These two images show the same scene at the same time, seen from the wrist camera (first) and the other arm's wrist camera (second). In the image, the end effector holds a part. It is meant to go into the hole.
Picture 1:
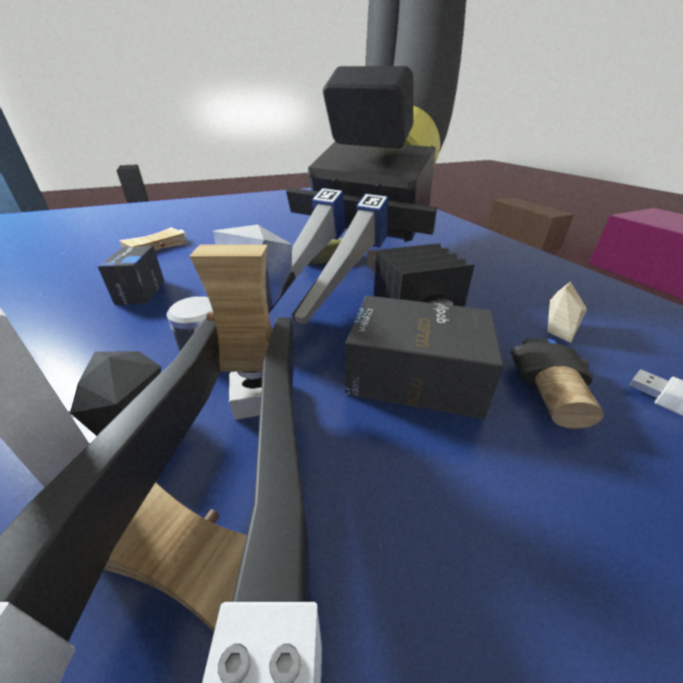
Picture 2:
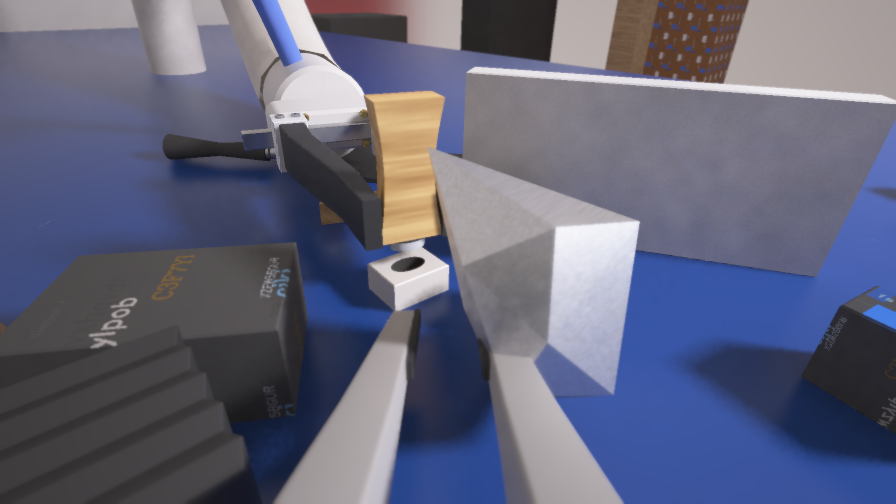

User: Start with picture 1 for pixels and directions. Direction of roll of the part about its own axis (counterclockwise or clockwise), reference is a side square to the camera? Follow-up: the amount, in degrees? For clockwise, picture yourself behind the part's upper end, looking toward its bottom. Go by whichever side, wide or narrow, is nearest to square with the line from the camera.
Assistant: clockwise, 19°
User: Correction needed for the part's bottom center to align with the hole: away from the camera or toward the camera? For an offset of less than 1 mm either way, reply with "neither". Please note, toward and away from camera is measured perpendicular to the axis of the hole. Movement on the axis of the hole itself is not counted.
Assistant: away
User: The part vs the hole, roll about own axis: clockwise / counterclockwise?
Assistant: clockwise
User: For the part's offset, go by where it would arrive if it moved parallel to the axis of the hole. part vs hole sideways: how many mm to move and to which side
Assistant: 1.2 mm, right
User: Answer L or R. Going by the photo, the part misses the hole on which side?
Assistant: L
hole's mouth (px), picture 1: (257, 381)
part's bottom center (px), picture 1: (253, 372)
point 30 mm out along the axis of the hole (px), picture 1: (247, 328)
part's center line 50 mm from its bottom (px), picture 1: (233, 270)
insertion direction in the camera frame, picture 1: [0.00, 0.82, 0.58]
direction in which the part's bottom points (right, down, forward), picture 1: [0.00, 0.82, 0.58]
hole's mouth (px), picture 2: (408, 264)
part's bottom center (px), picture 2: (407, 245)
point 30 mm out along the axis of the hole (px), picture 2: (406, 195)
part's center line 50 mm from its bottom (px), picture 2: (404, 119)
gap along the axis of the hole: 7.4 mm
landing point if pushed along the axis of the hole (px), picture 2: (407, 261)
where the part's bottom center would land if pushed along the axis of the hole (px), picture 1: (255, 384)
